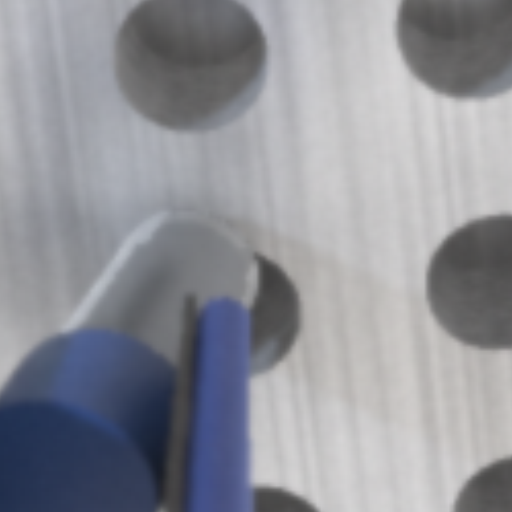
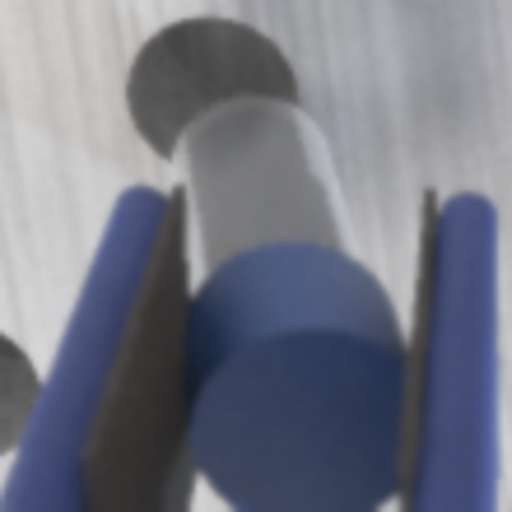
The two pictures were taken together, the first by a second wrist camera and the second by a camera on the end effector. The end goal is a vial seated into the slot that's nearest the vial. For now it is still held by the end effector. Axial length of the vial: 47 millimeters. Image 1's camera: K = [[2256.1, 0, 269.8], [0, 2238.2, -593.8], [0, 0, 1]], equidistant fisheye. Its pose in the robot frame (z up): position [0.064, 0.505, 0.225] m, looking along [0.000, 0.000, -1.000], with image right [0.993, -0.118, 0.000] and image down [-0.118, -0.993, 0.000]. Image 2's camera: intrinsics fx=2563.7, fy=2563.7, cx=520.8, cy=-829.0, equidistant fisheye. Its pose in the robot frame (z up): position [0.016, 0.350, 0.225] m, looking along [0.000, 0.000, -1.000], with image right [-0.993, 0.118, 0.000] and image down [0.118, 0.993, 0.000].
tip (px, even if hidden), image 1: (191,268)
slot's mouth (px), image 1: (225,315)
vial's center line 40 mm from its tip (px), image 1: (78,452)
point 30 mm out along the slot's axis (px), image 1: (218,456)
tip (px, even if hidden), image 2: (249,162)
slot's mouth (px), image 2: (212,97)
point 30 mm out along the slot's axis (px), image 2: (163,244)
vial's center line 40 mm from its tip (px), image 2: (299,384)
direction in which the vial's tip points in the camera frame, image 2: [-0.18, -0.01, 0.98]
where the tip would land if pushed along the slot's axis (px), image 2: (251,157)
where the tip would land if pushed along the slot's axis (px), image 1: (192,264)

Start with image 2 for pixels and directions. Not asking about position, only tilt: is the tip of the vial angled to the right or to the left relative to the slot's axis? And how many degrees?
left, 10°

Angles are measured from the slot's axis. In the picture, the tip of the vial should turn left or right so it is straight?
right

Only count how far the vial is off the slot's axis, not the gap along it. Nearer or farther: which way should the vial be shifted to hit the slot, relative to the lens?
Nearer

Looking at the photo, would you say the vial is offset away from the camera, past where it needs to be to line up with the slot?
Yes

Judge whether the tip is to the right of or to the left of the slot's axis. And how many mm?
right, 4.4 mm

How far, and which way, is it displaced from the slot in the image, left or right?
4.4 mm right
